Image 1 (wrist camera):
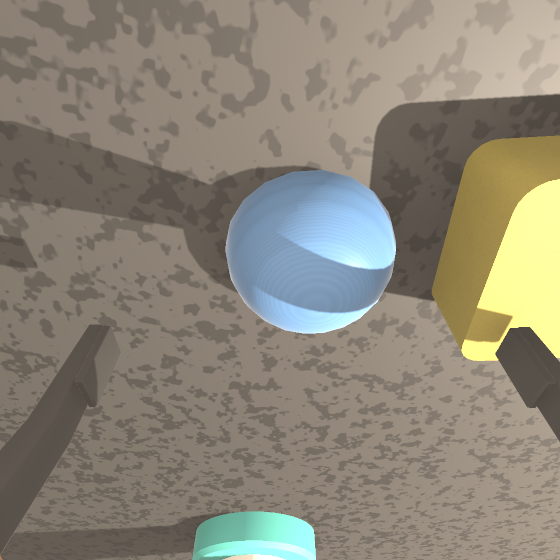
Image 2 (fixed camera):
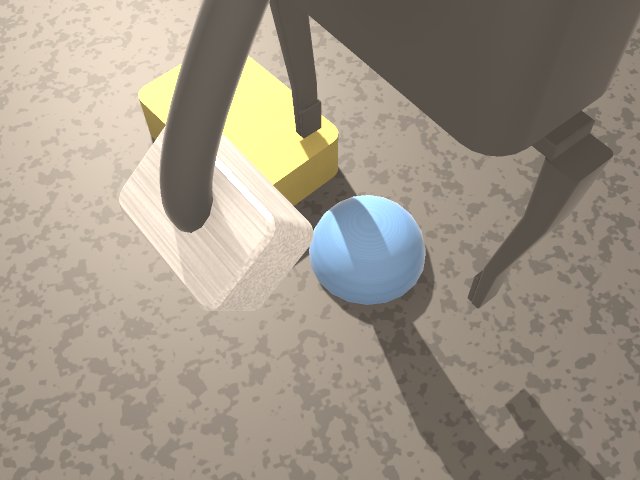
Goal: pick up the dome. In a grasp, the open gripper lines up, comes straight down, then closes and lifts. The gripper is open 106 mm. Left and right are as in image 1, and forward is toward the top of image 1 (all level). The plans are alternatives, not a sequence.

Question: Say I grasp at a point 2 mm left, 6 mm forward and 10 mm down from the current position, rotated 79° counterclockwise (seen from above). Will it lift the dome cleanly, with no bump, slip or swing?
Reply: No.

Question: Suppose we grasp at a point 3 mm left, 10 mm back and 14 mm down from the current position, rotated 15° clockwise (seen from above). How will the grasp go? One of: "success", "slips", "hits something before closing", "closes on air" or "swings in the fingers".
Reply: slips
